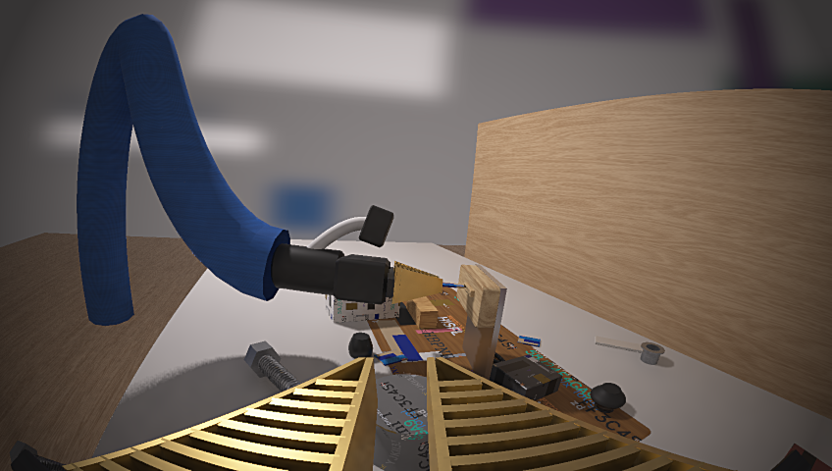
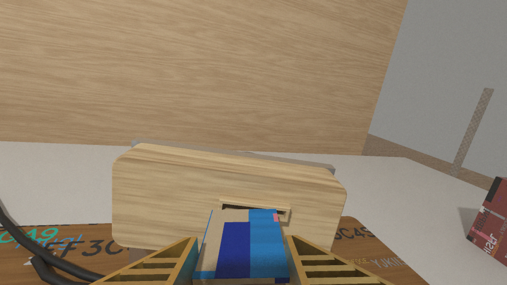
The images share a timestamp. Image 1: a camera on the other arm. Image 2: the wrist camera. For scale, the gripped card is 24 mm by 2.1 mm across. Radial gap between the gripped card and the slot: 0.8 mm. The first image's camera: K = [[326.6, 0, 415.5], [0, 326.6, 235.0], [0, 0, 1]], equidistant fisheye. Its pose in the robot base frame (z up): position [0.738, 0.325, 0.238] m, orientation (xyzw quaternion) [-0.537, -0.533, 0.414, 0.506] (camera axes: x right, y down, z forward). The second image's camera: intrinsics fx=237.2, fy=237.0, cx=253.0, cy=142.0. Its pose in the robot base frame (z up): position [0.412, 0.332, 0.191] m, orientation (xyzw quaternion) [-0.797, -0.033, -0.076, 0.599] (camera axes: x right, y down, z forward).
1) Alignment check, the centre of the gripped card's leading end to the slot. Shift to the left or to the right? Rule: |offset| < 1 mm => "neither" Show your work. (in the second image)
Leading end at (244, 211), slot at (254, 211)
Gap along the axis ≈ 4.2 mm
Pushed straight in, it lands at (244, 205)
Its miss has a component of 9.8 px to the left
Scale that way ≈ 2.54 px/mm
Offset = 9.8 / 2.54 = 3.9 mm
Final answer: right
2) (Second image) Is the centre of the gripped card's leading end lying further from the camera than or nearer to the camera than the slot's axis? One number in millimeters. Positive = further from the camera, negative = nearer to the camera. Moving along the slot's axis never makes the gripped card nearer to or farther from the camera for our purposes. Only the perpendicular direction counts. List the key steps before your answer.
The second image: leading end at (244, 211), slot at (254, 211)
The first image: leading end at (462, 286), slot at (466, 289)
Let g be the gap along the axis, d the offset away from the second image's camera, and s the offset to the right in the second image
s ≈ -3.9 mm
In the second image it looks -0.3 mm out along the axis: 0.54 g + 0.84 d + 0.03 s = -0.3
In the first image it looks 5.0 mm out along the axis: 0.96 g + 0.03 d - 0.26 s = 5.0
Solving: g = 4.2 mm, d = -2.9 mm
Final answer: -2.9
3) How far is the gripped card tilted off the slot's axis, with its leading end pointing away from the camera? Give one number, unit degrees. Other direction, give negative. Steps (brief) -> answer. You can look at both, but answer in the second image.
If it were straight, the gripped card would be seen about 33° from end-on
It's seen about 31° from end-on
Its tail end leans 33 - 31 = 2° nearer to the camera, so its leading end points further from the camera
Final answer: 2
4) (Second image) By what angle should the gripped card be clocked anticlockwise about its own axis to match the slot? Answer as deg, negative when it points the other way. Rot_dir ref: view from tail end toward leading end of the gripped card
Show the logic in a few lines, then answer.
Across its leading end, its midline runs from (212, 212) to (276, 211)
Matched to the slot, that would run from (212, 207) to (275, 215)
So it's rolled about 10° anticlockwise
Final answer: -10
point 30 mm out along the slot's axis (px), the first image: (438, 287)
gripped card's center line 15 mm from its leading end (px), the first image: (448, 284)
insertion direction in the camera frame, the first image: [0.99, 0.08, 0.10]
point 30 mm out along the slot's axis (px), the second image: (258, 272)
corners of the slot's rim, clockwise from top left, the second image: (222, 203), (286, 211), (284, 219), (221, 211)
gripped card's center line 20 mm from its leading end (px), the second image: (242, 247)
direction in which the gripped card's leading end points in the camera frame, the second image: [-0.01, -0.25, 0.97]
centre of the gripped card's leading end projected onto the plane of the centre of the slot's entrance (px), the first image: (466, 286)
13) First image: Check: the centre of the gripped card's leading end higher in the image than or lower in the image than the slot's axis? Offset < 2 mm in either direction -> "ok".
higher
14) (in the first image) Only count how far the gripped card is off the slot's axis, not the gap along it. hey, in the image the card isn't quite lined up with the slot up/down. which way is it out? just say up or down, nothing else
up
